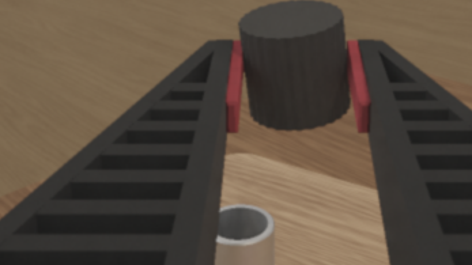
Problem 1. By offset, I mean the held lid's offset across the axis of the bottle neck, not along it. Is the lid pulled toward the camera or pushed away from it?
pushed
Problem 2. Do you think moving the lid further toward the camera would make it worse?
No
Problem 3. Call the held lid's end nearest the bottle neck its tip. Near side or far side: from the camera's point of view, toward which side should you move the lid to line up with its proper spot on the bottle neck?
Near side
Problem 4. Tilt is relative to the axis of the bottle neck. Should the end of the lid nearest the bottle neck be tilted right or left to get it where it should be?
left
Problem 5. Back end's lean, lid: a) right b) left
b
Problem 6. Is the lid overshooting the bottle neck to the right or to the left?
right
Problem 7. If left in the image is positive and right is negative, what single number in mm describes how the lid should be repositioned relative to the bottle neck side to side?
+12.1 mm
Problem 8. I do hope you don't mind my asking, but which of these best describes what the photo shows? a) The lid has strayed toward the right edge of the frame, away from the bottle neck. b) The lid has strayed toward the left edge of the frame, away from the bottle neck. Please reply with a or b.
a
